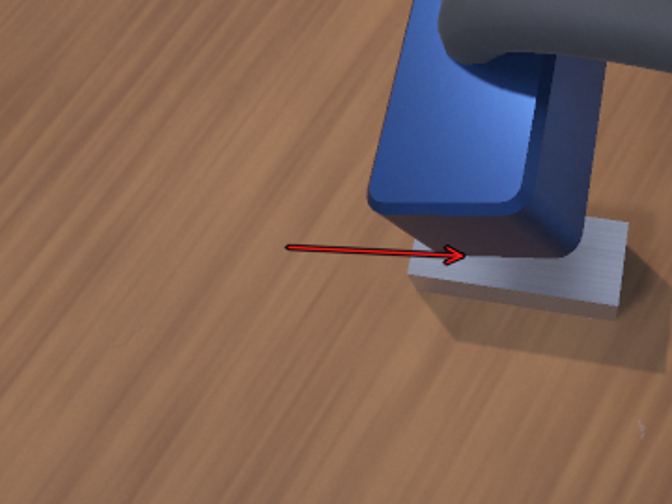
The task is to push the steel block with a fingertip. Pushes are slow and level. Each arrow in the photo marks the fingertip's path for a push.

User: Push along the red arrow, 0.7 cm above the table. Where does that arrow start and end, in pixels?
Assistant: From [288, 247] to [461, 255]

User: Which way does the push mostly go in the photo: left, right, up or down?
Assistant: right

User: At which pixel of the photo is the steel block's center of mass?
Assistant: [520, 257]

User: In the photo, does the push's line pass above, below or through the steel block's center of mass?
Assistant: Through it

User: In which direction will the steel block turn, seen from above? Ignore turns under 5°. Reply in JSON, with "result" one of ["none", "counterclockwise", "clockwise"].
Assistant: {"result": "none"}
